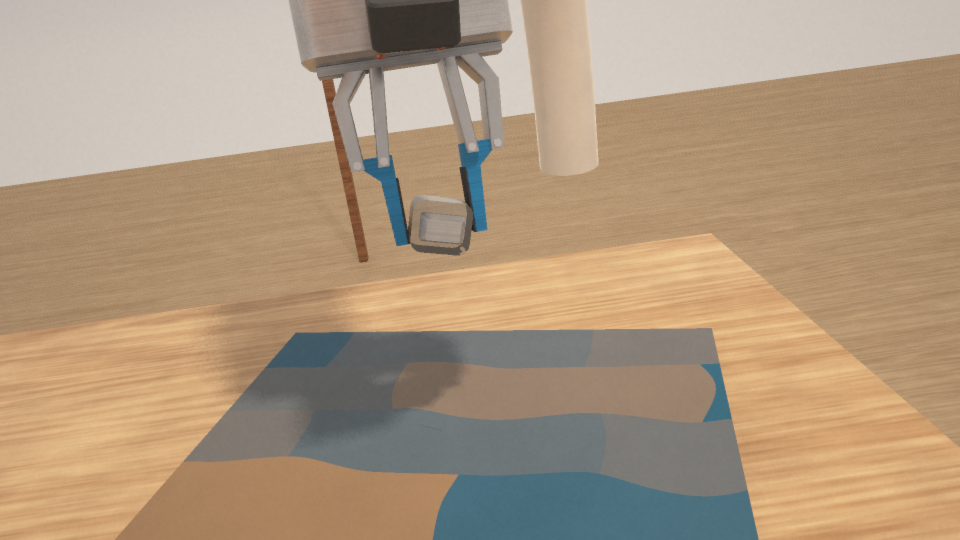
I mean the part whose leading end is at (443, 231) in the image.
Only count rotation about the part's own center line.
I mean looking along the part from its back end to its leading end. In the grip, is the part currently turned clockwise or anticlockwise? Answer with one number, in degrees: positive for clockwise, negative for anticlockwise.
-16

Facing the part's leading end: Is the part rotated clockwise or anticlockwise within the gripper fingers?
clockwise

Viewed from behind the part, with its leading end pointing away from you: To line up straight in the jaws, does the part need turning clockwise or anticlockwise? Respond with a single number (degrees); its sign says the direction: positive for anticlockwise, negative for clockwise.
-16

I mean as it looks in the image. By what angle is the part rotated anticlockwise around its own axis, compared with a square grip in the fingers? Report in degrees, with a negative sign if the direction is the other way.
-16
